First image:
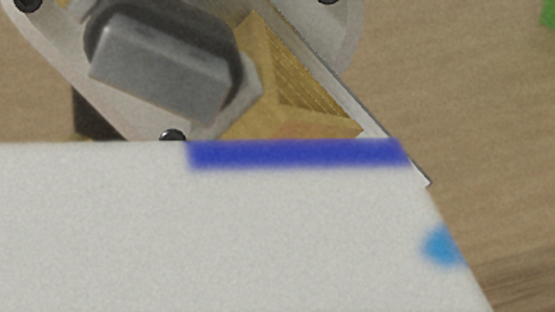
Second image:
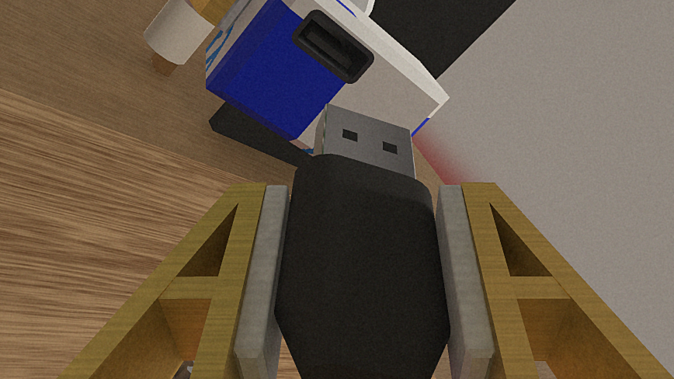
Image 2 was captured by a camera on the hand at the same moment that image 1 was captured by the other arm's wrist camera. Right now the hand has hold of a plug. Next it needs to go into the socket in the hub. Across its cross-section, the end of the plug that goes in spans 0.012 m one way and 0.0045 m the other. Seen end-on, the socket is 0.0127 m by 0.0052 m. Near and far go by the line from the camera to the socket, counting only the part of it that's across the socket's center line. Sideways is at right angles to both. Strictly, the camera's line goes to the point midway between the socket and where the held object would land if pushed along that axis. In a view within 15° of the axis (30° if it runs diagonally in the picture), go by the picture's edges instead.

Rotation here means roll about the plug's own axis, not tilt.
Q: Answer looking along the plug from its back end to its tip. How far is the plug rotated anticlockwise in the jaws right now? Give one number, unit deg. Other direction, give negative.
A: -21
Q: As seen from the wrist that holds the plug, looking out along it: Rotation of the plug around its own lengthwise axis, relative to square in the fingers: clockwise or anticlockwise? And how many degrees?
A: 21° clockwise
